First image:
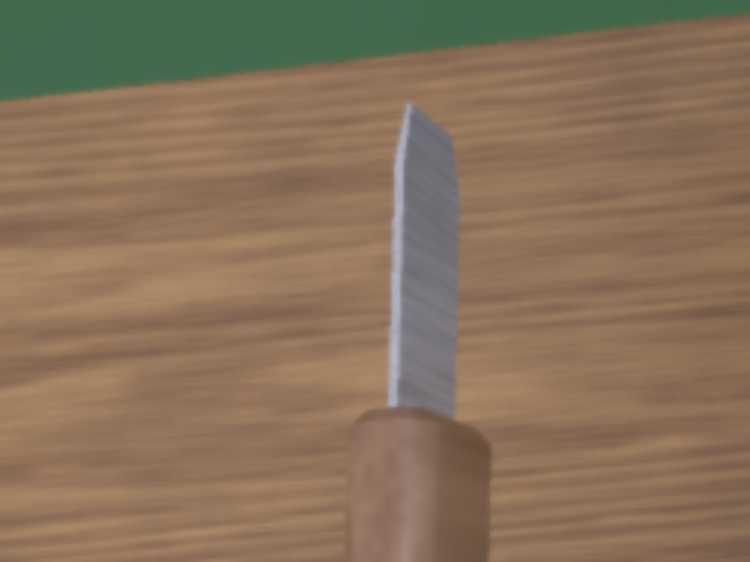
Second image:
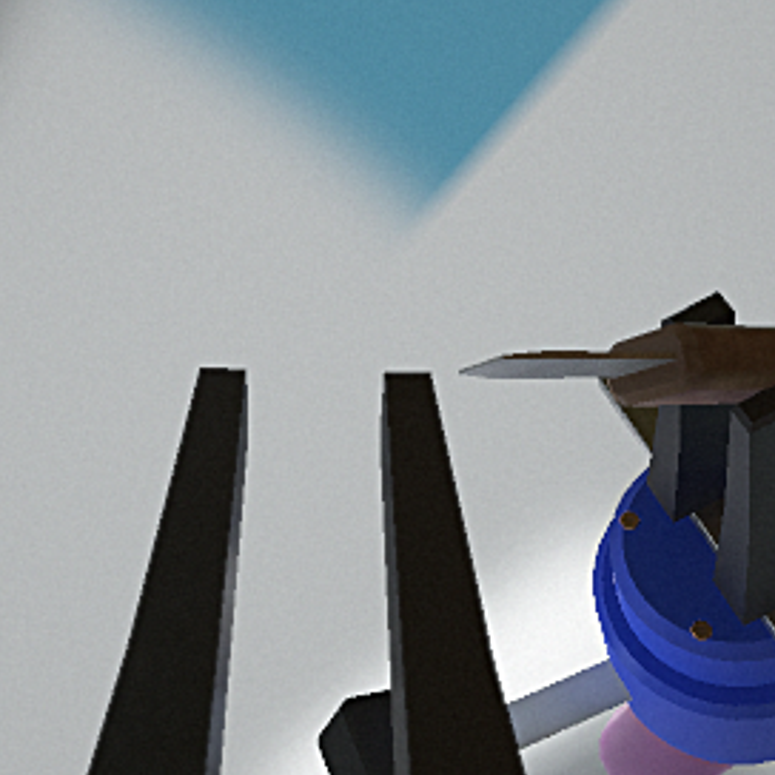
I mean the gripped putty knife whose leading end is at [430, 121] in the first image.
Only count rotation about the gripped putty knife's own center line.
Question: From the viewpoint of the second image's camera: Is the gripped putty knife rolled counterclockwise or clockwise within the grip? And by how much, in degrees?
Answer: 29.8° clockwise

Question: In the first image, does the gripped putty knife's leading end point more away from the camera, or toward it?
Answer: Away
